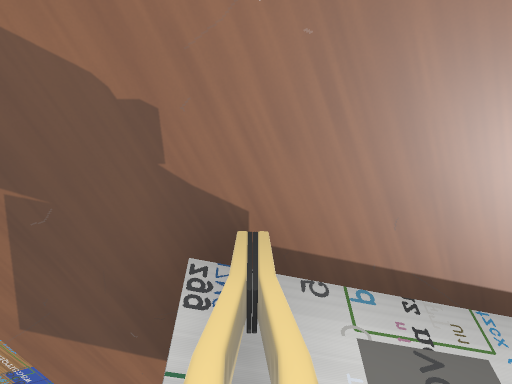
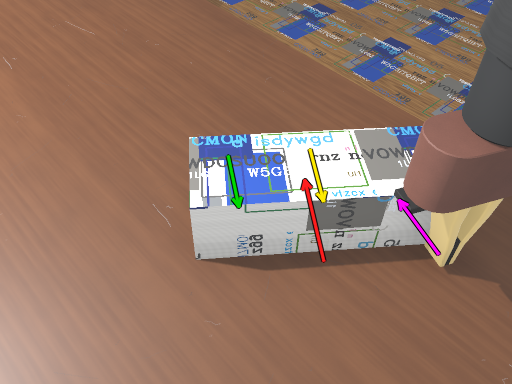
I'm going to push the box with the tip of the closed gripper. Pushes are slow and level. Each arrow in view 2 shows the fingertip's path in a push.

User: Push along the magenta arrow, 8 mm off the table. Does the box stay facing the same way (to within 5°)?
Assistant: No
